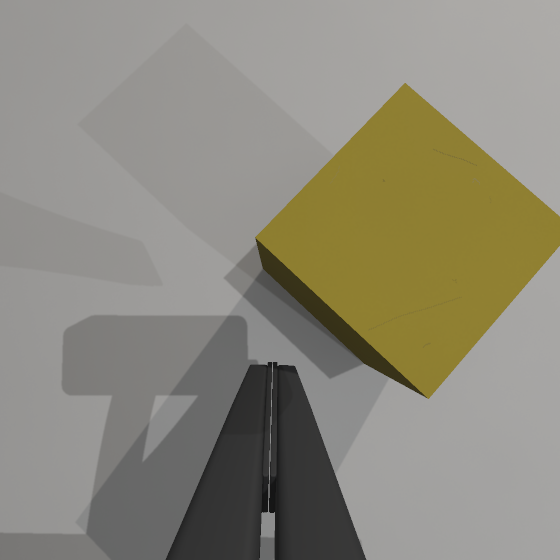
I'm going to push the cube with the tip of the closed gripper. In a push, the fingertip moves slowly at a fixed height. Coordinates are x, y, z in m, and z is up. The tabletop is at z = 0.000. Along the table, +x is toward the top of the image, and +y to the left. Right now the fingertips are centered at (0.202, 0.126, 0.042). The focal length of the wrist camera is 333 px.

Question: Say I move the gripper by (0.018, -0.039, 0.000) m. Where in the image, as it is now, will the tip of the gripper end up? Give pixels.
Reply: (403, 315)

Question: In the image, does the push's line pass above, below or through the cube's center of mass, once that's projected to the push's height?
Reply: Below it

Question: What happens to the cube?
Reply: It slides, and turns counterclockwise by about 25° (seen from above).
